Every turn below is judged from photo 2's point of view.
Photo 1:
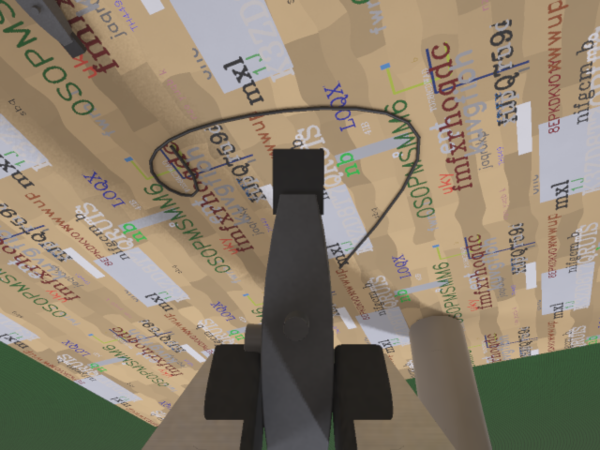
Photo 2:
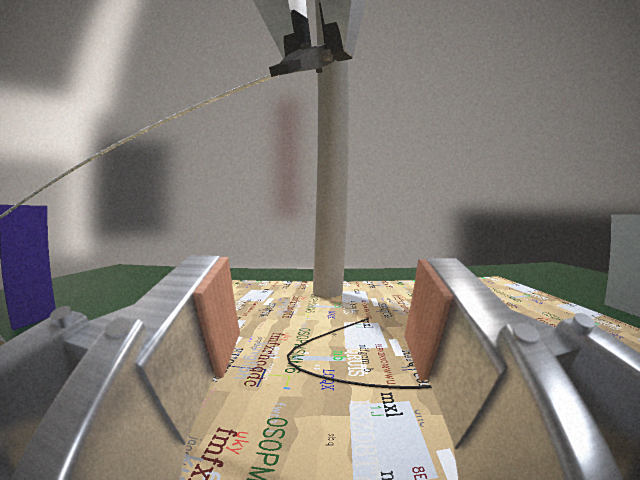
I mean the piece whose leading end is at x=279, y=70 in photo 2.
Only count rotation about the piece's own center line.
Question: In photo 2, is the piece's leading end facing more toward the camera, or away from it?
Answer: toward

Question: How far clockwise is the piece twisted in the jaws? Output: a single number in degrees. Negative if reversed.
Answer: +4
